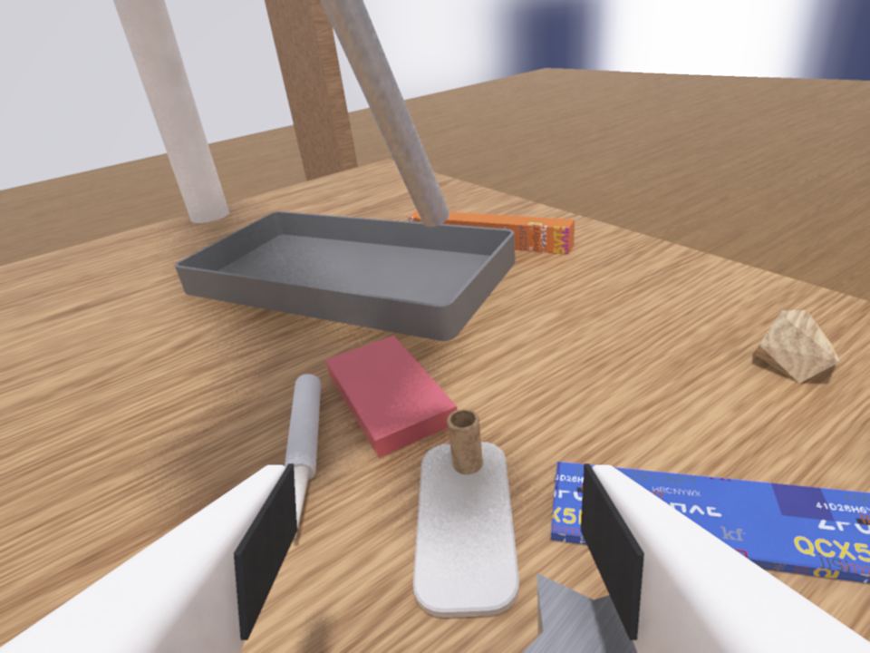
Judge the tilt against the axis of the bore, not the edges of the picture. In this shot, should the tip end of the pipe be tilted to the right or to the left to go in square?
It should be tilted to the left.

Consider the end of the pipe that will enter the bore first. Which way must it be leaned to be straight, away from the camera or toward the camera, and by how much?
Toward the camera, 15°

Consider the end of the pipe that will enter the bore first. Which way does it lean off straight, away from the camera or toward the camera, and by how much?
Away from the camera, 15°

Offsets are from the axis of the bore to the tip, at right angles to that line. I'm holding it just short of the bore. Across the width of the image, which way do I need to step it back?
To the right.

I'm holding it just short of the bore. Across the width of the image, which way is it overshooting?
To the left.

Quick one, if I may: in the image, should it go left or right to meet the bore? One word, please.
right

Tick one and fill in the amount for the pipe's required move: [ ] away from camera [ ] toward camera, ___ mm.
Toward camera, 2.4 mm

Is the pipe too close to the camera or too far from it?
Too far

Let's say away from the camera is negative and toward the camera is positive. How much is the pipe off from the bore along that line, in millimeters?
-2.4 mm
